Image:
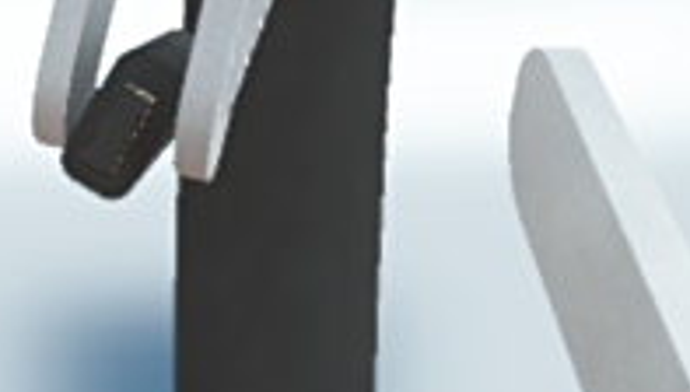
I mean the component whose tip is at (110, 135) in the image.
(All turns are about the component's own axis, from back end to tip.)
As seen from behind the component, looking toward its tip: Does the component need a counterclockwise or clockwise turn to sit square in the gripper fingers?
clockwise

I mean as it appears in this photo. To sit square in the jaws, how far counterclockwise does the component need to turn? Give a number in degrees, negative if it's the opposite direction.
20

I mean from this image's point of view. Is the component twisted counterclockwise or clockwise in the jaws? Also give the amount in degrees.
20 degrees clockwise
